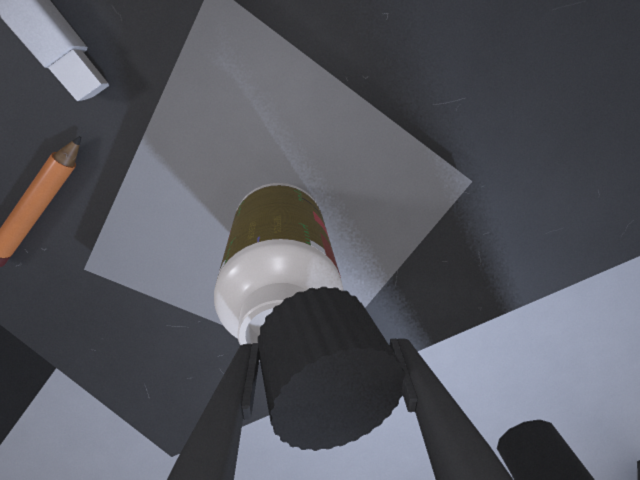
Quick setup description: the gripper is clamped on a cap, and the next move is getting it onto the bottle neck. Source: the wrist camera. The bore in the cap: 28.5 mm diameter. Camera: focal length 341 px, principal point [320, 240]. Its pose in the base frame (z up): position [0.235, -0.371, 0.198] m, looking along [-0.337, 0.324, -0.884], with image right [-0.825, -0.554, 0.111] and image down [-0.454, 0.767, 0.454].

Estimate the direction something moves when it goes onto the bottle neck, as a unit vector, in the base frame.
[0.00, 0.00, -1.00]
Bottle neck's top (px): [280, 335]
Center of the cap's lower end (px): [314, 334]
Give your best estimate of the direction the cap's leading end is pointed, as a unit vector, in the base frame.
[0.14, 0.10, -0.99]
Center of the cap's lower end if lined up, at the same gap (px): [280, 357]
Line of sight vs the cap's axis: 44°
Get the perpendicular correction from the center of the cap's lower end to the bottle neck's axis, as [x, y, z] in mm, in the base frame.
[4.0, 12.3, 0.0]
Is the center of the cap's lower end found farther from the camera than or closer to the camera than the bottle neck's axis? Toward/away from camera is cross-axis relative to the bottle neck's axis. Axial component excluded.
Closer
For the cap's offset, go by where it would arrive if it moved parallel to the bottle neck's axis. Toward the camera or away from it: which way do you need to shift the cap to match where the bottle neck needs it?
Away
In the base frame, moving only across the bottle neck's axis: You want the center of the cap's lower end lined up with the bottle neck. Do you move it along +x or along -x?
+x
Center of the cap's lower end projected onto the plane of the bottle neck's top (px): [311, 313]
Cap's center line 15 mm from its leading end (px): [330, 373]
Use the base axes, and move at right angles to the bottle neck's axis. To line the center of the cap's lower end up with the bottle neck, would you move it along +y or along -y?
+y
